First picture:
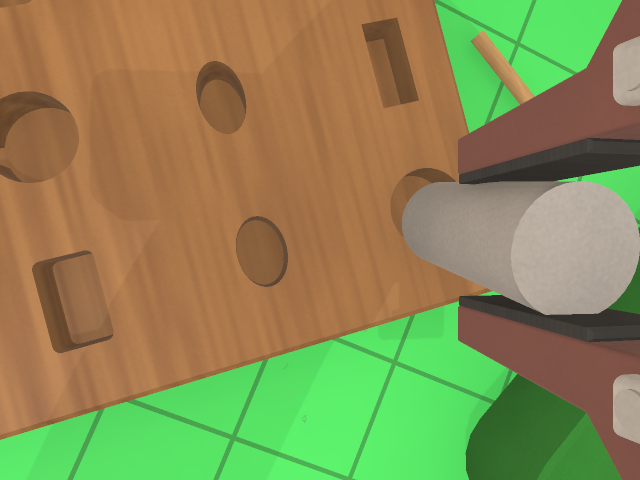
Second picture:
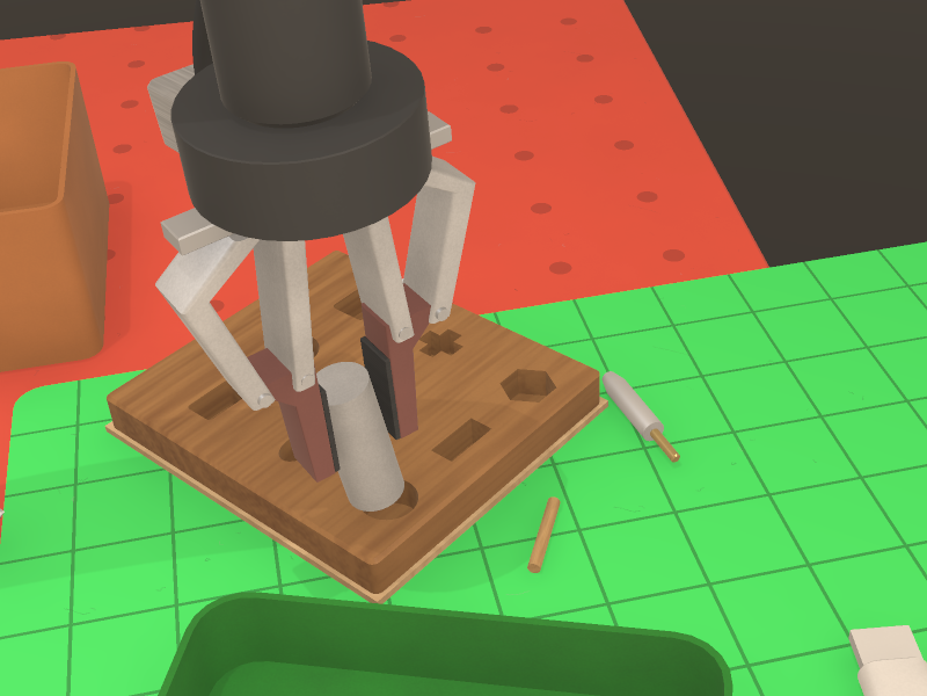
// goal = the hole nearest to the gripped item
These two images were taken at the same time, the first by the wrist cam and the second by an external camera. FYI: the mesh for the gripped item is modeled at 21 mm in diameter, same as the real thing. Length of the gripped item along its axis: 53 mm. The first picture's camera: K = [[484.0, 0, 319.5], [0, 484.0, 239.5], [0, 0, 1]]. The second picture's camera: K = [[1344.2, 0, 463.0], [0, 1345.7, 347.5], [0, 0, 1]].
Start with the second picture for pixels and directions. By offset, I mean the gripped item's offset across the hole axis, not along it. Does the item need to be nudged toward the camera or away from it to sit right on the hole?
Away from it

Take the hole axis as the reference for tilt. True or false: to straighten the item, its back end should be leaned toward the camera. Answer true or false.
false

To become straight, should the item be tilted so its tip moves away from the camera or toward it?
It should be tilted so its tip moves toward the camera.

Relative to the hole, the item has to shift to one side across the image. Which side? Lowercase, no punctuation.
right

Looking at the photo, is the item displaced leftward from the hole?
Yes

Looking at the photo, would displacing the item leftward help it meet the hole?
No

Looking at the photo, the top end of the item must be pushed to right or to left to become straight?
right

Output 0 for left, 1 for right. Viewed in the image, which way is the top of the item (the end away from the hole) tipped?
0
